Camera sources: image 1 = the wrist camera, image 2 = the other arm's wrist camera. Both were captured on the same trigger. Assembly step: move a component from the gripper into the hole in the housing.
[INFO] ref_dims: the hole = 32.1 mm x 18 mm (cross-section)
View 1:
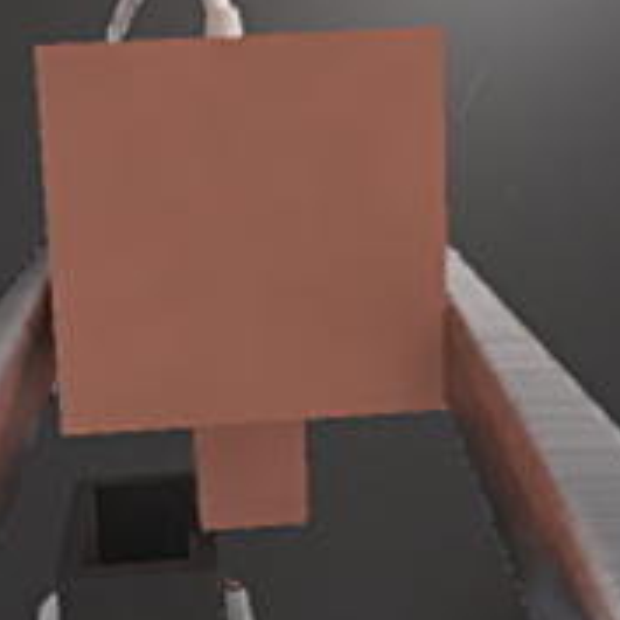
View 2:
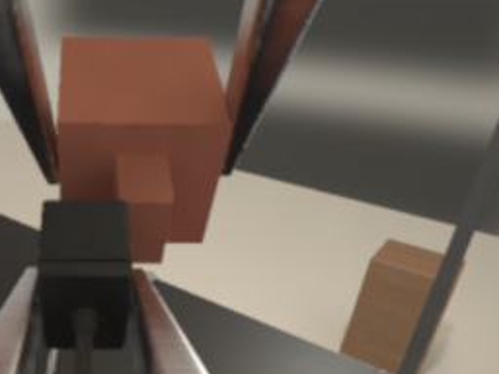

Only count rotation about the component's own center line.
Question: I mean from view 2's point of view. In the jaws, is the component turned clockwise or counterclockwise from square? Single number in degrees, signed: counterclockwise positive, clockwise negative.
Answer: -5.2

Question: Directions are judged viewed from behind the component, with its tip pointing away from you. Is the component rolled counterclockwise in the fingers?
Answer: yes

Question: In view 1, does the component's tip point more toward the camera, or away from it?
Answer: away

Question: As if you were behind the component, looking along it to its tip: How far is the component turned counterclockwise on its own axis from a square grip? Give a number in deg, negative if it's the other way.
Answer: +5.2
